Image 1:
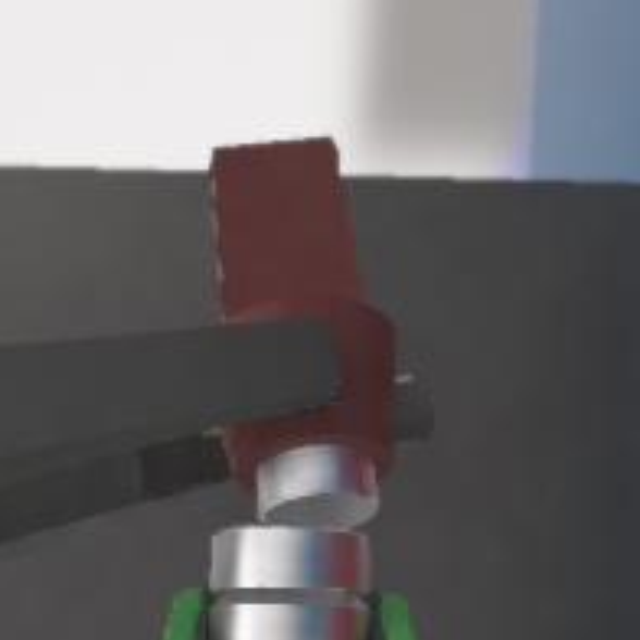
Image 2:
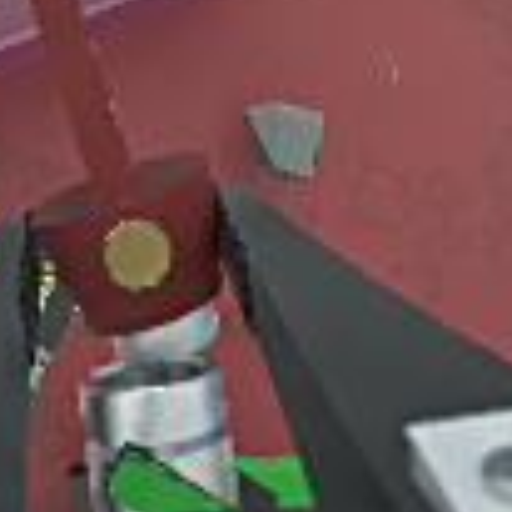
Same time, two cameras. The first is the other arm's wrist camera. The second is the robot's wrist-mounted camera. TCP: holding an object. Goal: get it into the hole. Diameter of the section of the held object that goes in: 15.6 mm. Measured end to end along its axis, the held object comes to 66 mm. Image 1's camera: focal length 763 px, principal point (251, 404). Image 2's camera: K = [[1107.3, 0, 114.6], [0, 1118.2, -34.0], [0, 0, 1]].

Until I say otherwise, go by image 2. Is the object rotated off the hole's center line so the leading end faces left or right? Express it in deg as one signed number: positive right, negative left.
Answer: 11
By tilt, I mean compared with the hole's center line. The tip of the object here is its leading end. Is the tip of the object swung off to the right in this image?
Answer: Yes.
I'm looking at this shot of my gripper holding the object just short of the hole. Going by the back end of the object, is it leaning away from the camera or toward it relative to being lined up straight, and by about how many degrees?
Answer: Toward the camera, 7°
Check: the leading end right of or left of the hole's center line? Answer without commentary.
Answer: right
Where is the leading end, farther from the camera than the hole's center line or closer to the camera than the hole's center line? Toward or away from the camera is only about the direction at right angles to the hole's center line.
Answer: farther
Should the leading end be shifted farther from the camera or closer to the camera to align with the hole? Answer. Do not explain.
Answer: closer
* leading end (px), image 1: (319, 515)
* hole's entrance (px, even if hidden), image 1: (290, 537)
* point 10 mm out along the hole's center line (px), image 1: (291, 464)
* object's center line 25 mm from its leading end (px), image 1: (298, 353)
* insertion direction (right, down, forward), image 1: [-0.03, 0.95, -0.31]
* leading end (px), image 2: (169, 344)
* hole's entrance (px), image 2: (147, 370)
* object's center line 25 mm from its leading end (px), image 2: (116, 184)
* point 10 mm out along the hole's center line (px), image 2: (138, 299)
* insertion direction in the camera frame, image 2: [0.14, 0.98, -0.11]
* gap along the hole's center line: 2.4 mm
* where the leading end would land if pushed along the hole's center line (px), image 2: (172, 360)
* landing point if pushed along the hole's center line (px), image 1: (319, 533)
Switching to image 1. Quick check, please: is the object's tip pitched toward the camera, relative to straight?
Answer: Yes
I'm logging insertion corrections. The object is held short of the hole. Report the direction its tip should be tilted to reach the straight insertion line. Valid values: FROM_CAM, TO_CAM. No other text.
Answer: FROM_CAM
